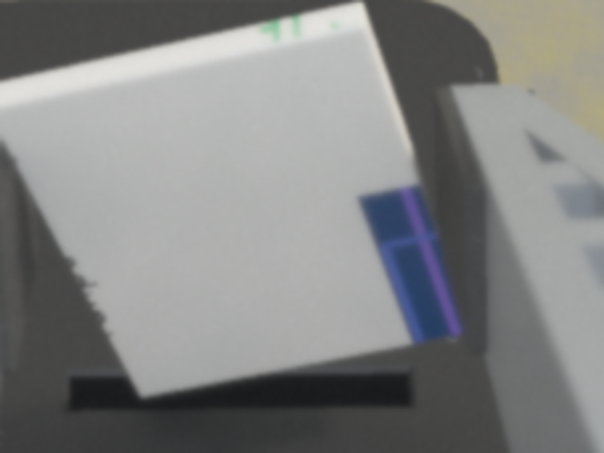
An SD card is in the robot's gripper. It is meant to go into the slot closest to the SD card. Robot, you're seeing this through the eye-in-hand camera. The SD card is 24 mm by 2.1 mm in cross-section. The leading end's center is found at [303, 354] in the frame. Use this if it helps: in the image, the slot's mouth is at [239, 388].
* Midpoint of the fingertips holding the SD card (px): [233, 171]
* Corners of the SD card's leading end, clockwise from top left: [142, 373], [467, 309], [470, 333], [142, 398]
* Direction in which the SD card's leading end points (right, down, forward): [0.28, 0.73, 0.62]
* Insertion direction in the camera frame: [0.00, 0.77, 0.64]
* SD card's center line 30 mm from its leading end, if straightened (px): [314, 59]
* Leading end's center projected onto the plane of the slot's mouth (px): [302, 392]
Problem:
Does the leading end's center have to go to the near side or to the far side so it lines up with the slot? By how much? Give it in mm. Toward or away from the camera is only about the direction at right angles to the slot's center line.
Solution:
Far side, 0.2 mm
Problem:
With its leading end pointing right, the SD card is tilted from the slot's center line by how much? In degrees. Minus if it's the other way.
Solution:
16
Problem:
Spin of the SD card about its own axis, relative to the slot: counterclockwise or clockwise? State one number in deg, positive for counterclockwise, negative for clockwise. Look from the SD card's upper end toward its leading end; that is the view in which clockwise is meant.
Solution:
1
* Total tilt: 16°
